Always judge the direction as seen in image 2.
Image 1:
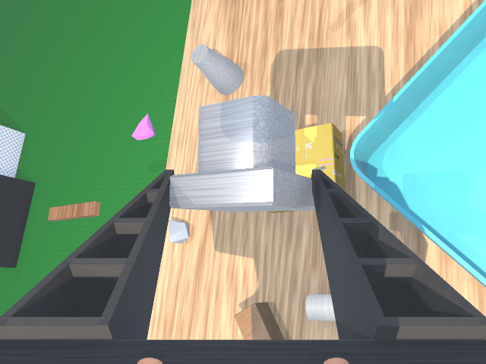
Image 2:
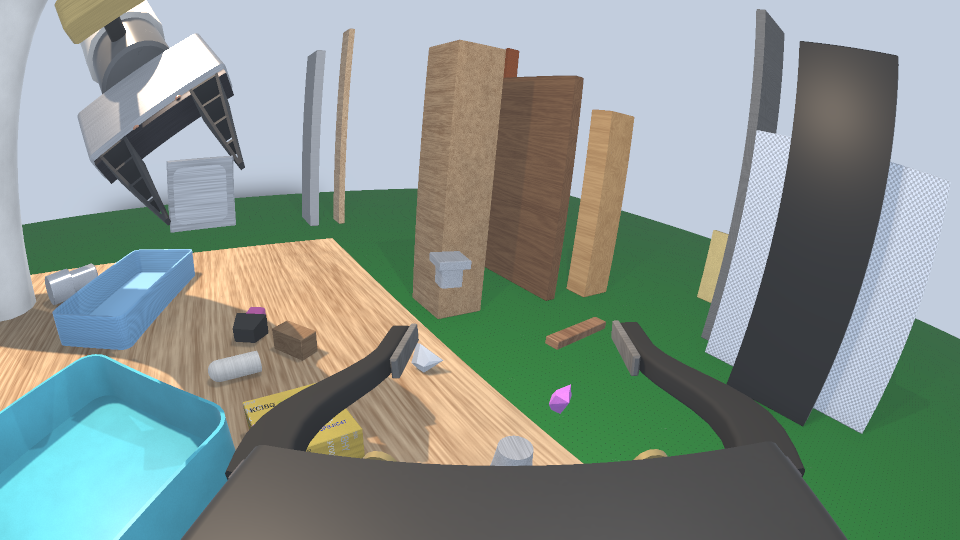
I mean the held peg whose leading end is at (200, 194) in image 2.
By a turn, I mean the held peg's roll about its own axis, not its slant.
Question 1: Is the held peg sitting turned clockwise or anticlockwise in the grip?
clockwise
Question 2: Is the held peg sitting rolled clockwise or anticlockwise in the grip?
clockwise
